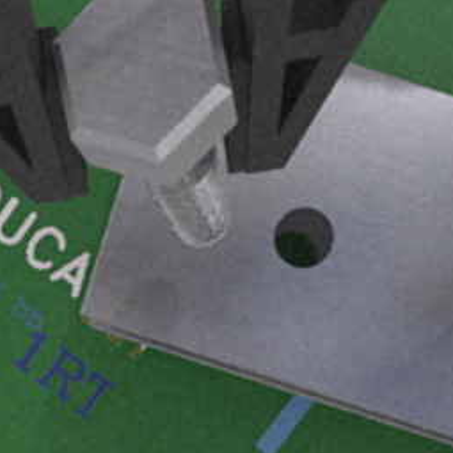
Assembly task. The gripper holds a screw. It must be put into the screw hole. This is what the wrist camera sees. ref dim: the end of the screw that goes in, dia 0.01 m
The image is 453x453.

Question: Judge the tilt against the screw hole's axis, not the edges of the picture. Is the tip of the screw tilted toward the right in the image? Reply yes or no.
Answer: yes

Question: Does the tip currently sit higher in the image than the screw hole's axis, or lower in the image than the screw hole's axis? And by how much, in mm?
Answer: 0.1 mm lower

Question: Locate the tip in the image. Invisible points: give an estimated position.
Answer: x=200, y=215

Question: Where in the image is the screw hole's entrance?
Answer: x=303, y=237

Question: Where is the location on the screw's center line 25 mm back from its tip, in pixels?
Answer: x=177, y=159

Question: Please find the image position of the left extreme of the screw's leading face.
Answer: x=170, y=216

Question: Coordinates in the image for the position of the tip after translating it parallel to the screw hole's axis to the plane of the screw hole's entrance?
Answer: x=198, y=239

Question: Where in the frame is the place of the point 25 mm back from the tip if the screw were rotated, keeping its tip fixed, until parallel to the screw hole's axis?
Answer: x=206, y=161

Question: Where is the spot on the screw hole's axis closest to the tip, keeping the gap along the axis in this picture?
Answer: x=320, y=213
